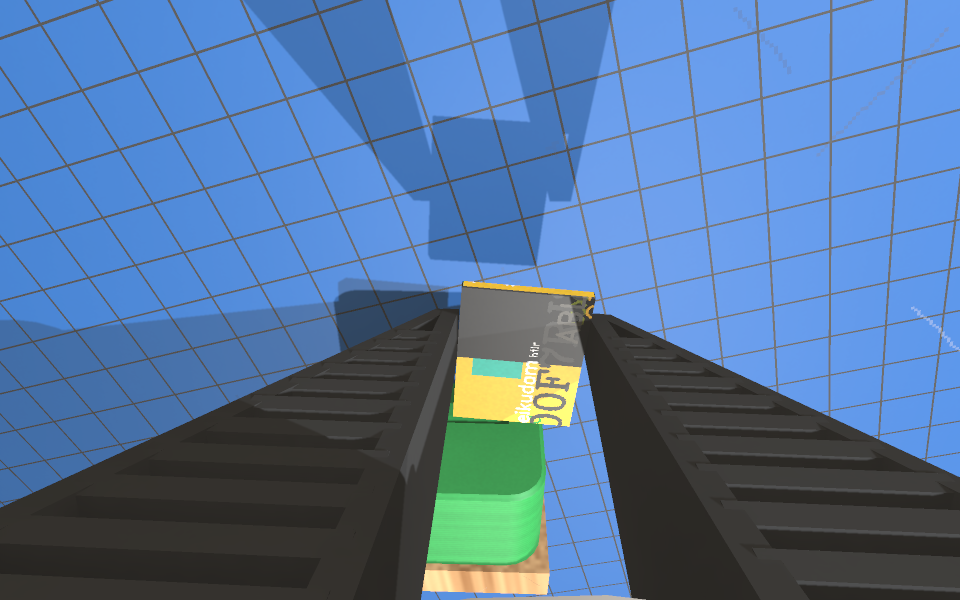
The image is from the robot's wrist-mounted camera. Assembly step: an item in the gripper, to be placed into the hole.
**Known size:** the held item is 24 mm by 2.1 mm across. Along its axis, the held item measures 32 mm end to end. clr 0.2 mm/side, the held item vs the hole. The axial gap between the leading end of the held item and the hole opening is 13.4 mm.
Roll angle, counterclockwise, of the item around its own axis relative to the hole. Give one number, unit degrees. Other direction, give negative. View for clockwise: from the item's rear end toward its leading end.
-1
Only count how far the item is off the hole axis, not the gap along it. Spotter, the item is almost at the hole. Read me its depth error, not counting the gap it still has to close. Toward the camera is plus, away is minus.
+13.1 mm
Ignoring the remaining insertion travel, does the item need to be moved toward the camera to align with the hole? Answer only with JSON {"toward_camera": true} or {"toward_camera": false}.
{"toward_camera": false}
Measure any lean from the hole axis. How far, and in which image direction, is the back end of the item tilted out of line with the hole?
3° to the right
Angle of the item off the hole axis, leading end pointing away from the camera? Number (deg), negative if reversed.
0
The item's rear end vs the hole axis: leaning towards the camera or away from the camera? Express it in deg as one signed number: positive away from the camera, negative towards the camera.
0
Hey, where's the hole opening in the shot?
(457, 419)
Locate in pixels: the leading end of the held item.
(510, 418)
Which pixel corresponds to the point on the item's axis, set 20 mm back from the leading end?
(521, 341)
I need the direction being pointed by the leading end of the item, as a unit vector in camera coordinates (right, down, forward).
[-0.07, 0.83, 0.56]
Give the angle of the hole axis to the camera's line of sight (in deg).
45
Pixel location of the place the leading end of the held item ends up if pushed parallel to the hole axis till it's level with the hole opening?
(508, 462)
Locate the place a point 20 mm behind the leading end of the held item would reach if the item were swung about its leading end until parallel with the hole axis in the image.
(515, 342)
